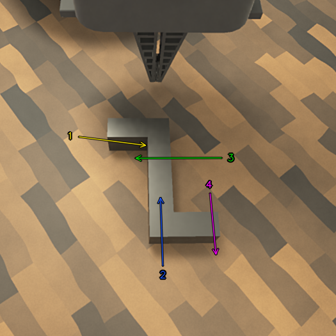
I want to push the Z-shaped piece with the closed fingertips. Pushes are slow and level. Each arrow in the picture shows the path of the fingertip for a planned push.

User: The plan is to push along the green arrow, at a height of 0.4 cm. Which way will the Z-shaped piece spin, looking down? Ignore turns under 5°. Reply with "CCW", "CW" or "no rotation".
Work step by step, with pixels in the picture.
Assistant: The push goes from [221, 157] to [135, 158].
In the picture, it goes mostly left.
The center of mass is at [159, 178]. Projected to the push's height, it's at [158, 182].
The push's line passes above the center of mass.
Pushing left, above the center of mass, turns it counterclockwise.
Answer: CCW
